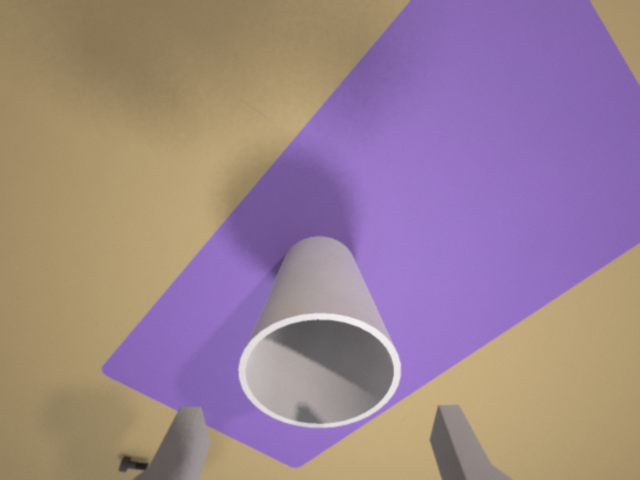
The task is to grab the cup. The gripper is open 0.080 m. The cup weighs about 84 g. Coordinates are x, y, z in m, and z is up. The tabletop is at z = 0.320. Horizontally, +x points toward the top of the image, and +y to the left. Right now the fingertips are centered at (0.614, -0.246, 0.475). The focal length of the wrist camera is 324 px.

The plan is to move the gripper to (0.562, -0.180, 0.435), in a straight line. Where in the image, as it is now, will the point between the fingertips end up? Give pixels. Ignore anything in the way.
(195, 415)

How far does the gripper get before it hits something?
All the way
